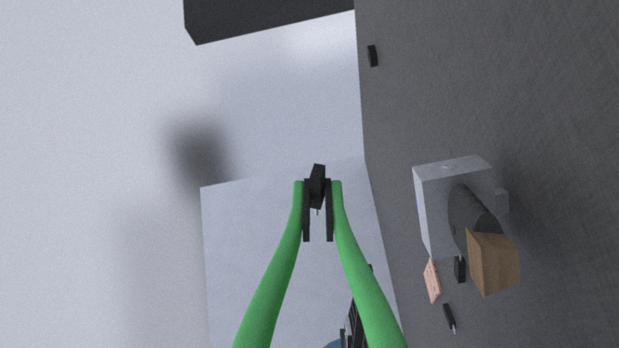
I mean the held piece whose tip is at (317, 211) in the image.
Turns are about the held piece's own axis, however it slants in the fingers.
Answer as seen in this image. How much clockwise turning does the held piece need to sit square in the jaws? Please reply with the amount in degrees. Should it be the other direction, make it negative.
-14.4
